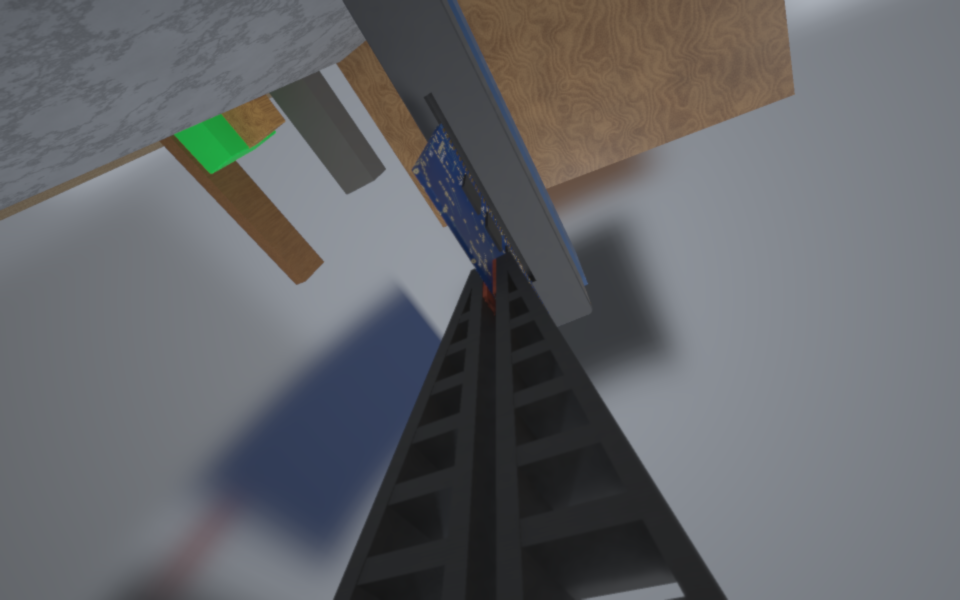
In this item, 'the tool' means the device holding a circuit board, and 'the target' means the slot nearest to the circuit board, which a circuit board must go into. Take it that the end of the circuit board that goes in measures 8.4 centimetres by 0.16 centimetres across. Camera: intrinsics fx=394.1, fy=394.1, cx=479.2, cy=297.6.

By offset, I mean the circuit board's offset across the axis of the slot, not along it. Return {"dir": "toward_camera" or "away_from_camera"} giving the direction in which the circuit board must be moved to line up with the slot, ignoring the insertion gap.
{"dir": "toward_camera"}
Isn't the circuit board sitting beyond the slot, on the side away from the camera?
Yes
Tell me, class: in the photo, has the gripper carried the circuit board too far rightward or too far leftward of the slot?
It has carried it too far rightward.
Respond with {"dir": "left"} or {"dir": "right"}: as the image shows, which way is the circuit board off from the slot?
{"dir": "right"}
